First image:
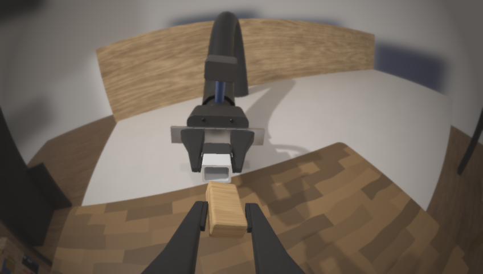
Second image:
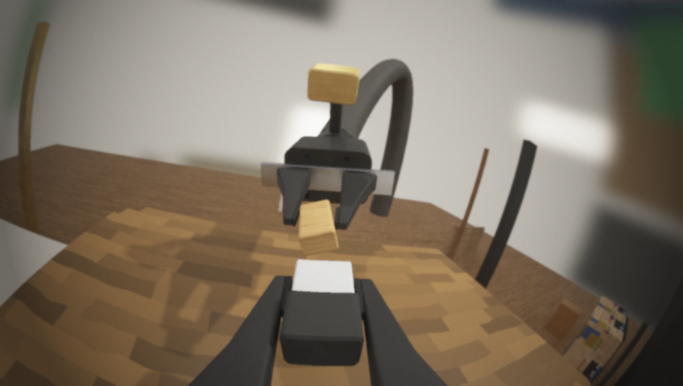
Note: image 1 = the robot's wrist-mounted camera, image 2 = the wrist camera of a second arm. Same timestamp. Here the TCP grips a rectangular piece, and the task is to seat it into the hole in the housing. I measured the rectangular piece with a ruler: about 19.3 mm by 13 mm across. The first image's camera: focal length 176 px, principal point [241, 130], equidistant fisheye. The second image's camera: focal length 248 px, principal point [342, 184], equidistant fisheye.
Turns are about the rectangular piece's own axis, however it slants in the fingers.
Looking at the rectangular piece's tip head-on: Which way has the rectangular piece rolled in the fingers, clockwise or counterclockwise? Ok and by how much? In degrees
Counterclockwise, 14°
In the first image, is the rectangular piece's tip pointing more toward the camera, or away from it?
Away
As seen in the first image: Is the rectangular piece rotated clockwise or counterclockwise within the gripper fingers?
Clockwise
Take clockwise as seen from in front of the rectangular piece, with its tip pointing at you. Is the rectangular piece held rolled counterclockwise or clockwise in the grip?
Counterclockwise
